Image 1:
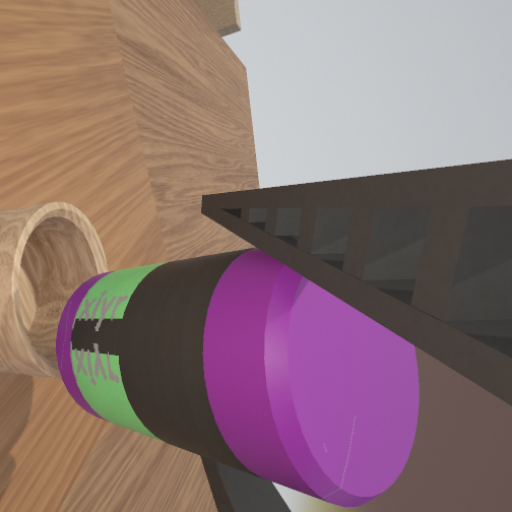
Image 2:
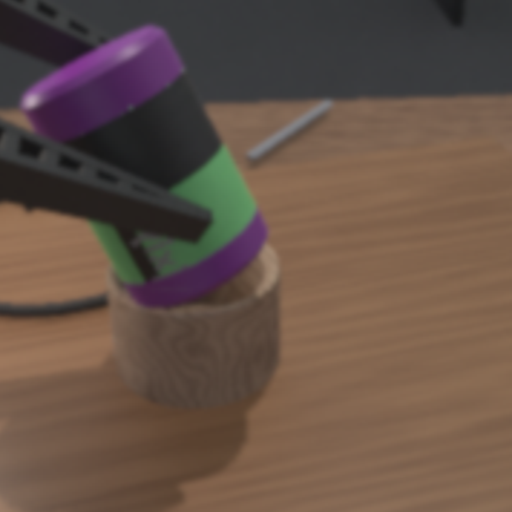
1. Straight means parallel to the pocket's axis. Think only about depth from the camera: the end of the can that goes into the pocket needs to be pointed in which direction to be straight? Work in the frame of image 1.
Toward the camera
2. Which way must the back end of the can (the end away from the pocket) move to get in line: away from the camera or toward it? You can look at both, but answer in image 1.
Away from the camera
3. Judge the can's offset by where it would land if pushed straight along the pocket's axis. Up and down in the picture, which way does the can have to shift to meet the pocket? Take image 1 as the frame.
Up
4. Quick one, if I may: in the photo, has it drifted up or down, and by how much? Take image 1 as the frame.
Down, 15 mm
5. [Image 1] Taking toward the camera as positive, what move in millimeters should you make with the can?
9 mm
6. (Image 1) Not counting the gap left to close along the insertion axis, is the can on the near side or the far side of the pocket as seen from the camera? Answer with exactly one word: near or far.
far
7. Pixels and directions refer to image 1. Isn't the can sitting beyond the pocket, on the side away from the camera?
Yes
